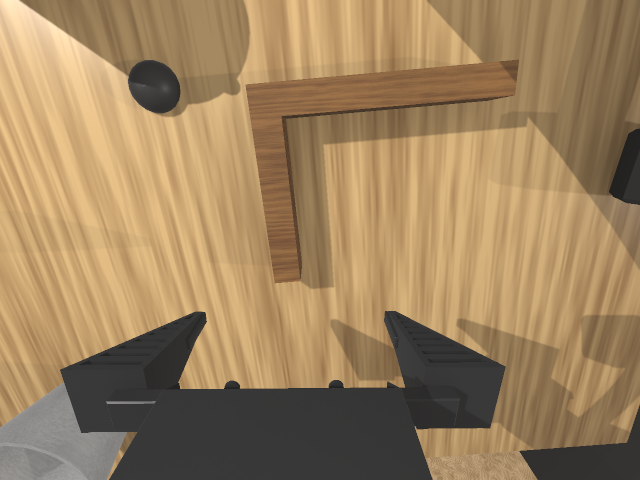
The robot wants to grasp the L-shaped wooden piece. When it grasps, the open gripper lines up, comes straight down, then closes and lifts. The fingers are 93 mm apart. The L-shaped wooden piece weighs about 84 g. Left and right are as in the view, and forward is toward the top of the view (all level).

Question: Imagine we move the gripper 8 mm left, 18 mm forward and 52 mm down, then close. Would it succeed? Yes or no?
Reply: No

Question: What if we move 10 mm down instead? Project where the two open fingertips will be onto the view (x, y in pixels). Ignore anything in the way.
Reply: (212, 306) and (380, 306)

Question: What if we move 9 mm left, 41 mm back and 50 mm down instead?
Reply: (223, 326) and (352, 325)

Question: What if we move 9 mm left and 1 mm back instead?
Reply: (188, 317) and (366, 316)

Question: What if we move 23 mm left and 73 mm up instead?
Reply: (41, 460) and (360, 456)

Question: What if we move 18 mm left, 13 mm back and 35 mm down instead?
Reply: (199, 304) and (344, 303)

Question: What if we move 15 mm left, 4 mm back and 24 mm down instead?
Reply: (196, 300) and (351, 299)

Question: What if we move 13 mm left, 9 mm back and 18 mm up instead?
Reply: (169, 353) and (364, 352)

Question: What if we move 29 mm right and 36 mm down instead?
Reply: (272, 284) and (417, 284)
